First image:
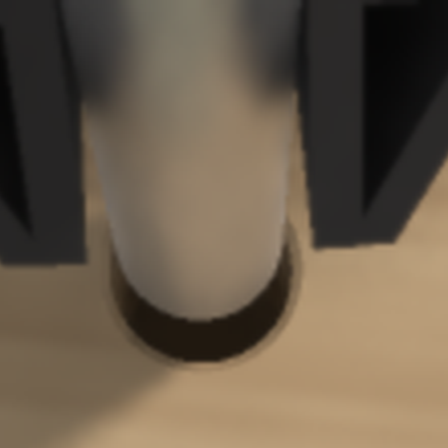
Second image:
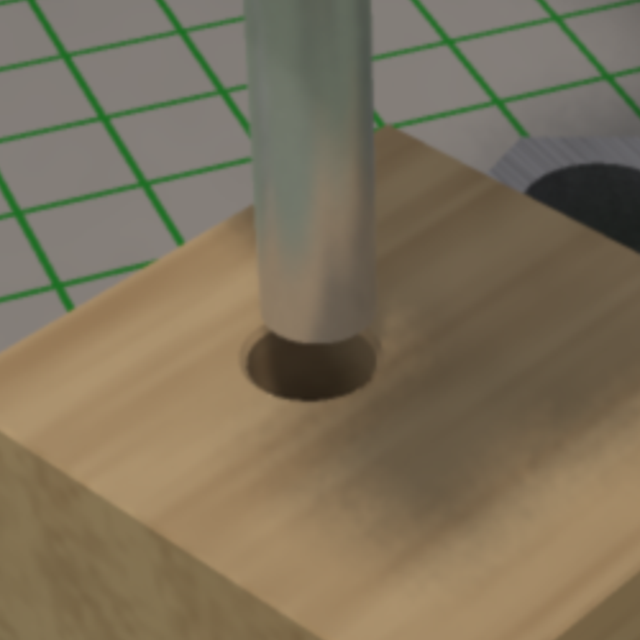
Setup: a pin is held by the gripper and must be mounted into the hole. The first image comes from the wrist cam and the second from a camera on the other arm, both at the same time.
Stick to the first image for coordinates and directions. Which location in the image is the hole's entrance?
(200, 269)
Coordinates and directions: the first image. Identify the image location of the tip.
(198, 234)
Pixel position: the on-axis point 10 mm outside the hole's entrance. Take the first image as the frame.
(198, 234)
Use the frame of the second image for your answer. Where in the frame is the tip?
(318, 307)
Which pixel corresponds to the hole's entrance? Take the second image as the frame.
(311, 356)
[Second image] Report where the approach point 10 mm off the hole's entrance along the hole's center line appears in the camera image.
(307, 255)
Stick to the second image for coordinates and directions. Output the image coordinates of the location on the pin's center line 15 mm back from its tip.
(313, 149)
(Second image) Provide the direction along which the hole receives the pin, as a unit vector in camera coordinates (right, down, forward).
[-0.05, 0.77, 0.63]
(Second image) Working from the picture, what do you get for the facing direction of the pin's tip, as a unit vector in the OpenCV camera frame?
[-0.05, 0.77, 0.63]
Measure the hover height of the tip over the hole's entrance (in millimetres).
5.3
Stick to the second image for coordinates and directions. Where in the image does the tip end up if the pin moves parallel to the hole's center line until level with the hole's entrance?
(320, 359)
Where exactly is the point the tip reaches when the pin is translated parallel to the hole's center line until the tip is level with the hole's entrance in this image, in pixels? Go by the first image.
(199, 253)
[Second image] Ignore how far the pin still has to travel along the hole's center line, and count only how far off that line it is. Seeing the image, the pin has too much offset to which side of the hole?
The right
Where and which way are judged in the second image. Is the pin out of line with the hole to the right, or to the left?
right
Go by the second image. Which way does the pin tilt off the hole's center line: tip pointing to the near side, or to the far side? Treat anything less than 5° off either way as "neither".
neither
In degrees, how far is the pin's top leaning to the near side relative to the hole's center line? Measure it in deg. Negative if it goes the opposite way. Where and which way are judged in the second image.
0
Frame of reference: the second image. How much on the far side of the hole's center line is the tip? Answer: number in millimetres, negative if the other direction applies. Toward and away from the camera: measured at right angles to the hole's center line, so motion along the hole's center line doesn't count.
-0.5
